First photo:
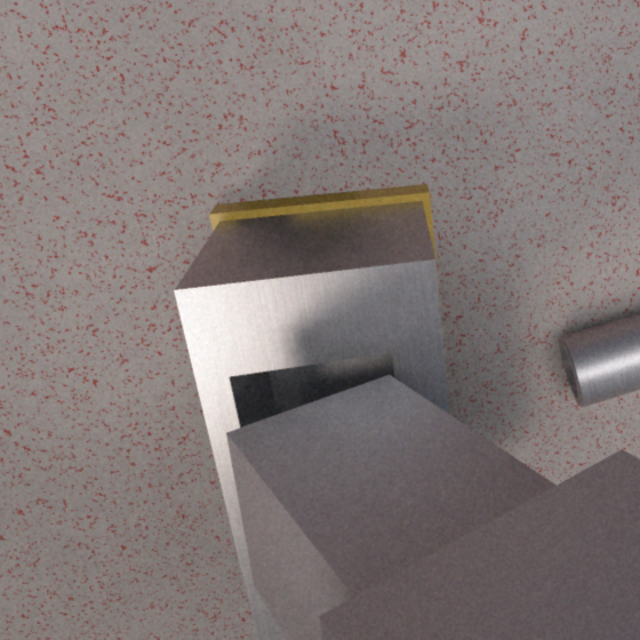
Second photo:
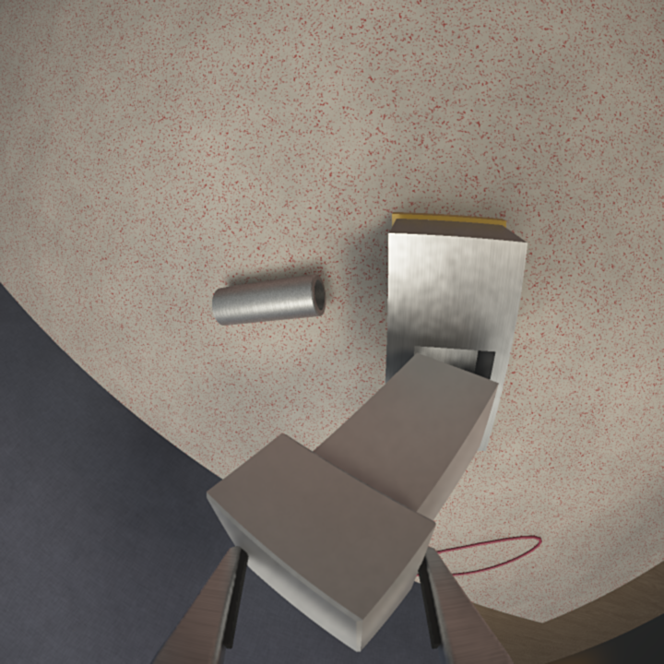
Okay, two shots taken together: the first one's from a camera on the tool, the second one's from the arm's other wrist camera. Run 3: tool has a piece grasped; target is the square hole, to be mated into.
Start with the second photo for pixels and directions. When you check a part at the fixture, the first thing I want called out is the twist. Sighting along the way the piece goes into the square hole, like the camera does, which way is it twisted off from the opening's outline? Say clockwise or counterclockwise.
clockwise

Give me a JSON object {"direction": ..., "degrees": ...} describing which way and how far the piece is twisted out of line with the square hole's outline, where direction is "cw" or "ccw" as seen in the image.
{"direction": "cw", "degrees": 1.7}

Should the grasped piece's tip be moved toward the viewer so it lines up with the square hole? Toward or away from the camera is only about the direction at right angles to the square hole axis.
no

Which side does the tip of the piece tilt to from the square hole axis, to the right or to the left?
right

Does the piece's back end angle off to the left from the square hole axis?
yes
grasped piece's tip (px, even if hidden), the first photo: (323, 474)
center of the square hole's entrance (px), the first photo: (323, 430)
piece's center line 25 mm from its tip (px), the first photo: (367, 521)
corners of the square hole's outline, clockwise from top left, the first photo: (228, 376), (391, 352), (407, 478), (257, 505)
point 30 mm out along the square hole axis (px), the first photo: (314, 506)
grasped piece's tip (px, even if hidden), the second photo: (451, 400)
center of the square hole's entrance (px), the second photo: (450, 384)
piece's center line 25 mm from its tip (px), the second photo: (426, 433)
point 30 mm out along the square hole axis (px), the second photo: (453, 420)
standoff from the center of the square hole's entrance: 16.7 mm
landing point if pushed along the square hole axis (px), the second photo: (449, 381)
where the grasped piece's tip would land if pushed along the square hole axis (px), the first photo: (327, 434)
